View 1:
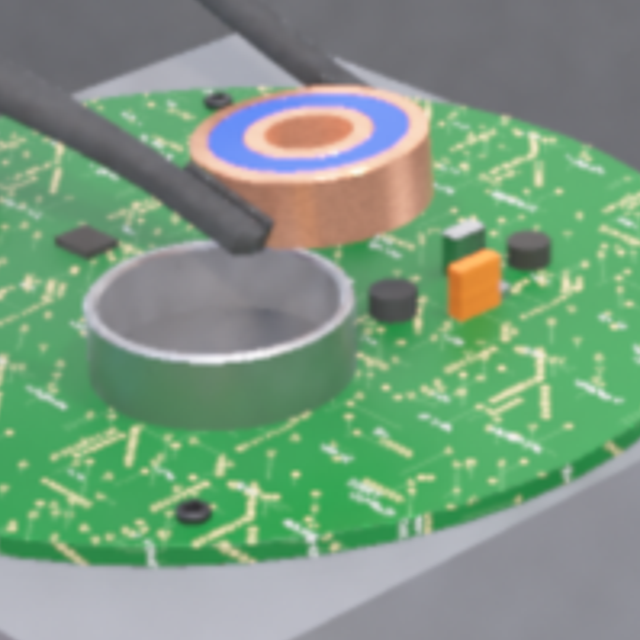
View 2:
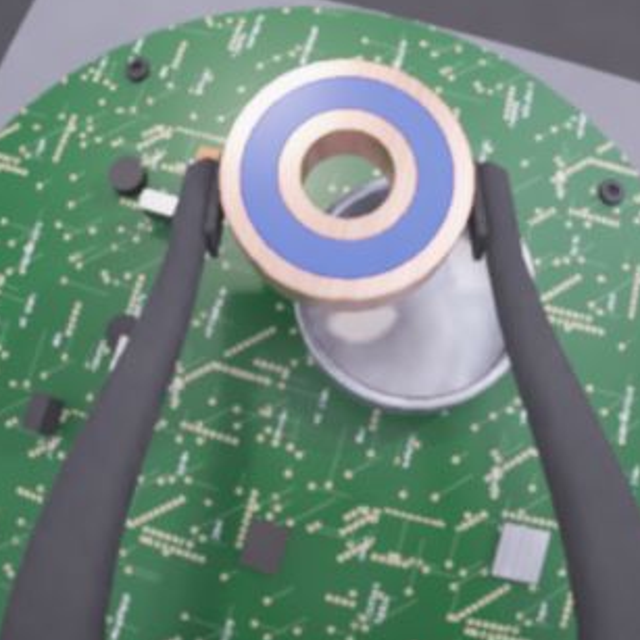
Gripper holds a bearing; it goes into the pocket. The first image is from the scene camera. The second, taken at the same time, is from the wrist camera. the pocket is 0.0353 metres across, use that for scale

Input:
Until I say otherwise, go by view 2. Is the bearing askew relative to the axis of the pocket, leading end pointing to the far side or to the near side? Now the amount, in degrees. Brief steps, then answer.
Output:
Leading end at [346, 196]
10 mm back along its center line: [347, 173]
If it were straight, that would be at [346, 169]
The difference has a component of 4.0 px to the near side
At about 6.88 px/mm, that's 4.0 / 6.88 = 0.6 mm
Its top leans asin(0.6 / 10) = 3° that way, so its leading end points to the far side
=> 3 deg to the far side
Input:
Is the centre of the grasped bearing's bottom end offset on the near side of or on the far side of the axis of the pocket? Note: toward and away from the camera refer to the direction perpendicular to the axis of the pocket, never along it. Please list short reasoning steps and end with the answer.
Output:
View 2: leading end at [346, 196], pocket at [417, 285]
View 1: leading end at [315, 198], pocket at [218, 296]
Let g be the gap along the axis, d the offset away from view 2's camera, and s the offset to the right in view 2
s ≈ -12.8 mm
In view 2 it looks 8.7 mm out along the axis: 0.27 g + 0.94 d + 0.18 s = 8.7
In view 1 it looks 13.3 mm out along the axis: 0.9 g - 0.31 d - 0.32 s = 13.3
Solving: g = 13.0 mm, d = 8.0 mm
=> Far side
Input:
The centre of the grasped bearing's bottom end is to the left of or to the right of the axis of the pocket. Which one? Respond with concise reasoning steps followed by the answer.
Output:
Leading end at [346, 196], pocket at [417, 285]
Gap along the axis ≈ 13.0 mm
Pushed straight in, it lands at [345, 226]
Its miss has a component of 80.2 px left
Scale that way ≈ 6.26 px/mm
Offset = 80.2 / 6.26 = 12.8 mm
=> Left
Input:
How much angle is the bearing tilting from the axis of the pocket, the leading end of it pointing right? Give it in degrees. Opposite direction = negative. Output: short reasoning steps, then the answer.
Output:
Leading end at [346, 196]
10 mm back along its center line: [347, 173]
If it were straight, that would be at [346, 169]
The difference has a component of 1.8 px right
At about 7.46 px/mm, that's 1.8 / 7.46 = 0.2 mm
Its top leans asin(0.2 / 10) = 1° that way, so its leading end points left
=> -1
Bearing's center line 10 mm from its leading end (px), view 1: [308, 134]
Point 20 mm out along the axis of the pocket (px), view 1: [212, 170]
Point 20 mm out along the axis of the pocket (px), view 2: [430, 247]
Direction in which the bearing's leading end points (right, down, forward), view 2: [-0.04, 0.30, 0.95]
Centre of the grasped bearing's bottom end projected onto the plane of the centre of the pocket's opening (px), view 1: [318, 279]
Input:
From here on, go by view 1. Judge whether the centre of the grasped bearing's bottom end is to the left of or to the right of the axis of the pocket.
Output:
Right
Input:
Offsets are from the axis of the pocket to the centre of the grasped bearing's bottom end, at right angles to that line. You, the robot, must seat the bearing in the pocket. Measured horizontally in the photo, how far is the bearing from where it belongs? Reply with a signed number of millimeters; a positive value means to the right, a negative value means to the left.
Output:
+14.6 mm
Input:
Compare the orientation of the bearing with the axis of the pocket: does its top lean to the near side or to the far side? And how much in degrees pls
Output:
1 deg to the far side
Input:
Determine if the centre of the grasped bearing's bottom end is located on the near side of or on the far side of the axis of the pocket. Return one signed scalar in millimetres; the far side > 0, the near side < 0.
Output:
3.9
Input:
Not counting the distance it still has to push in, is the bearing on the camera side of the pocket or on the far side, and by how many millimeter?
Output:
On the far side, 3.9 mm.
